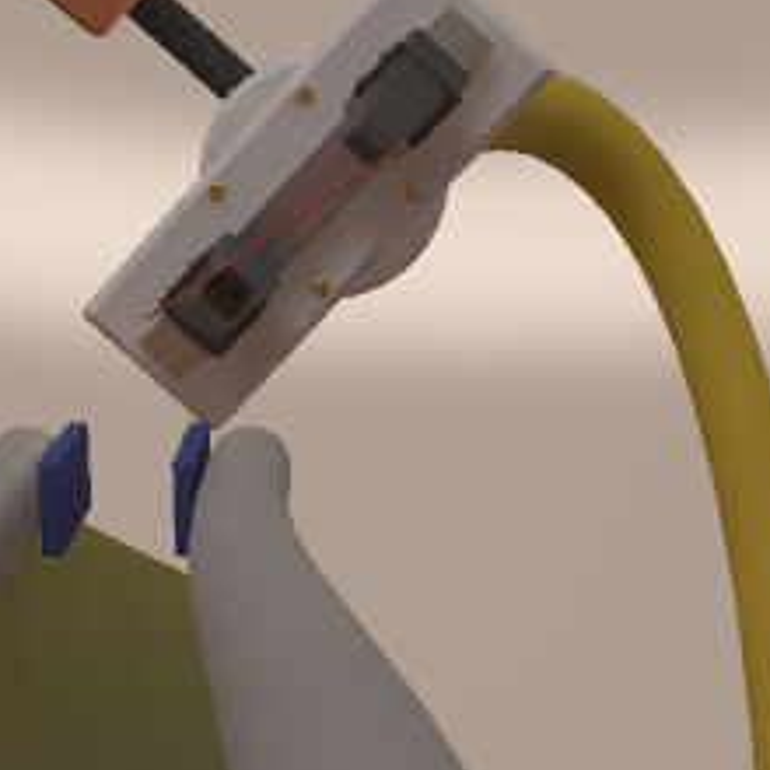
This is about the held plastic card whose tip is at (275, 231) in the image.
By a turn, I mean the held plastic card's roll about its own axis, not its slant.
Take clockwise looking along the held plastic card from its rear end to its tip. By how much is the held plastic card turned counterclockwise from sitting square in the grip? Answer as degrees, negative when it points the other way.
+13
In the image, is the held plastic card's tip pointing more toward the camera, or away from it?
Toward
